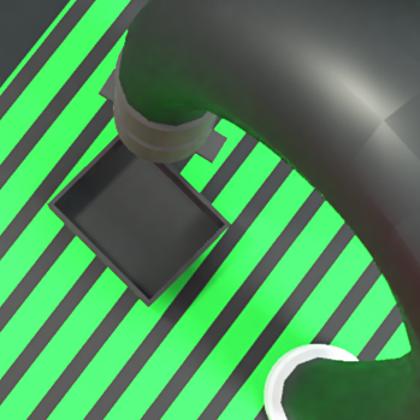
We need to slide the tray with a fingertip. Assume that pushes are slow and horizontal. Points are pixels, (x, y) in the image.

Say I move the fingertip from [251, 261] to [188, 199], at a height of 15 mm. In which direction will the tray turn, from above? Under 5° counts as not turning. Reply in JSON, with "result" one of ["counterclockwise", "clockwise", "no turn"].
{"result": "counterclockwise"}
